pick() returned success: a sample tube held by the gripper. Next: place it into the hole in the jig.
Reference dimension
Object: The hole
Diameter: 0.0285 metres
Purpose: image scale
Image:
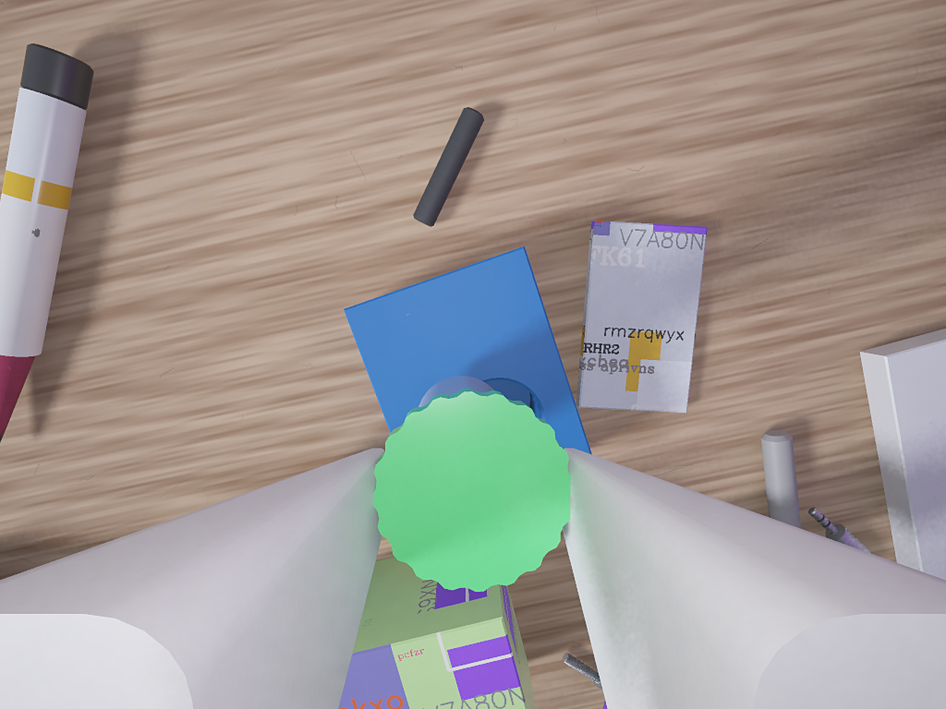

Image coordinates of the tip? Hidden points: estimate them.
(461, 419)
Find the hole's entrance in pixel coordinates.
(499, 423)
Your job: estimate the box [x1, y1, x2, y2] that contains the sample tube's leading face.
[421, 379, 500, 458]
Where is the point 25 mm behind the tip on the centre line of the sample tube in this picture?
(463, 434)
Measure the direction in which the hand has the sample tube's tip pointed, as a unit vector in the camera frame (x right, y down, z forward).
[-0.05, -0.04, 1.00]
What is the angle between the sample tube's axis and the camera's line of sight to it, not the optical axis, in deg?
9.5
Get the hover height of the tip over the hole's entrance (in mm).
8.7
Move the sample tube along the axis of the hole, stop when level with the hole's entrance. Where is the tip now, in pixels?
(461, 412)
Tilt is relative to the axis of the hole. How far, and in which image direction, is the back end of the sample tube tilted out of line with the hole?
2.1° to the right
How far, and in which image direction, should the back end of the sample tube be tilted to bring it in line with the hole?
2.1° to the left
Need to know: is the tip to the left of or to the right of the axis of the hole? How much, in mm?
12.5 mm left
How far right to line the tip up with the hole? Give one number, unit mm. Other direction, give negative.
12.5
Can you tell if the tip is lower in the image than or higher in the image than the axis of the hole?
higher
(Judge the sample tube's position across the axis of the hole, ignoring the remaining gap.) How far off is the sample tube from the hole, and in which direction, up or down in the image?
3.7 mm up
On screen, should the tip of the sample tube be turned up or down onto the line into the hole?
up
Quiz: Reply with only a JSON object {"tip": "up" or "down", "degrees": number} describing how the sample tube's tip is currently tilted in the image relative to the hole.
{"tip": "down", "degrees": 5.5}
